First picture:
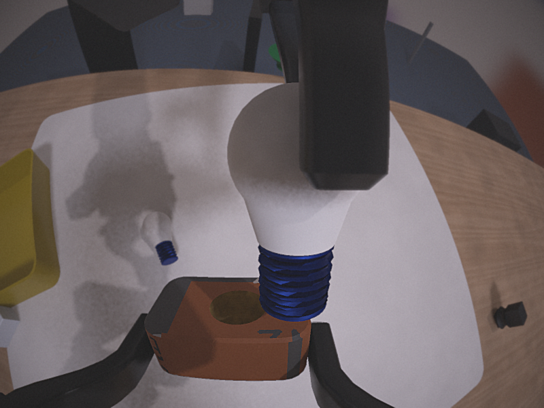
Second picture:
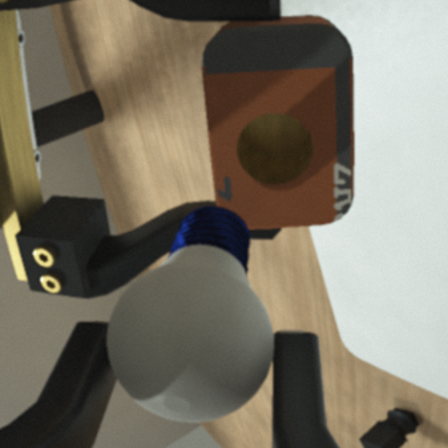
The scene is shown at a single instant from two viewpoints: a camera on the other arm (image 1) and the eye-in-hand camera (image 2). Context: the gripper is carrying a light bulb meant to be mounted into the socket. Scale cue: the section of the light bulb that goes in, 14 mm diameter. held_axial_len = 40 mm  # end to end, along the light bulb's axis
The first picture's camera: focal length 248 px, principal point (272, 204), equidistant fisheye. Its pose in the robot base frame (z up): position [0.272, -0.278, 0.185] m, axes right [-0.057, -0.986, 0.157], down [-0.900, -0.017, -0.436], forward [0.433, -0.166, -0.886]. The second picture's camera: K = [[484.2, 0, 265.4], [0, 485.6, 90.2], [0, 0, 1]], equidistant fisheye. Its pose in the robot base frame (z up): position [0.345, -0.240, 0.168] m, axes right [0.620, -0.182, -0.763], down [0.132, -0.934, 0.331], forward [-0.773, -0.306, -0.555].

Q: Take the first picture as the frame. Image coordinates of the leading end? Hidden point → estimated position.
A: (293, 301)
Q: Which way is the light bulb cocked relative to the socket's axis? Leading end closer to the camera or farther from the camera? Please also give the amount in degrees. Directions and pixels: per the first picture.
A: 0 deg
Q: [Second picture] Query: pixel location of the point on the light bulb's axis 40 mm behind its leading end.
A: (177, 401)
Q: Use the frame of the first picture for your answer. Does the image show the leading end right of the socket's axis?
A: Yes
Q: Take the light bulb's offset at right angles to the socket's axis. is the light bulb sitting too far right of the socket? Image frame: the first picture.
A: yes
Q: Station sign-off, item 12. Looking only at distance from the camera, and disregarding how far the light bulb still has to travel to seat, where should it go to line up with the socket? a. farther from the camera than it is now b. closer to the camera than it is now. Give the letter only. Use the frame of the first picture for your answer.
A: a
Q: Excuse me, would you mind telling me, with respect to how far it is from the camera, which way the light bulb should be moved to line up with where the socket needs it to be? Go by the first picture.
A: Farther from the camera
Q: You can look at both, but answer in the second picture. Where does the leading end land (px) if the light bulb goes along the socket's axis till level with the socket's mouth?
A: (220, 209)
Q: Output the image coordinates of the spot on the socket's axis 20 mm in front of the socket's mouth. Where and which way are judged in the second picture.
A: (274, 196)
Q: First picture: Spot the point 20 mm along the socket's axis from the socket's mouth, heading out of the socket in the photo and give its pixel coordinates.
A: (232, 236)
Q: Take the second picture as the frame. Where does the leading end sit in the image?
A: (214, 235)
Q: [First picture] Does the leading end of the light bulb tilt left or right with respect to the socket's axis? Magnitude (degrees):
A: 0 deg
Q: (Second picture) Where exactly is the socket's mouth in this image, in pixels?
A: (275, 149)
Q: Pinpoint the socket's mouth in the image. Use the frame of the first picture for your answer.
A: (237, 306)
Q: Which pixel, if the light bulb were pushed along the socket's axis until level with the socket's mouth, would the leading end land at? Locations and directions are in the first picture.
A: (291, 336)
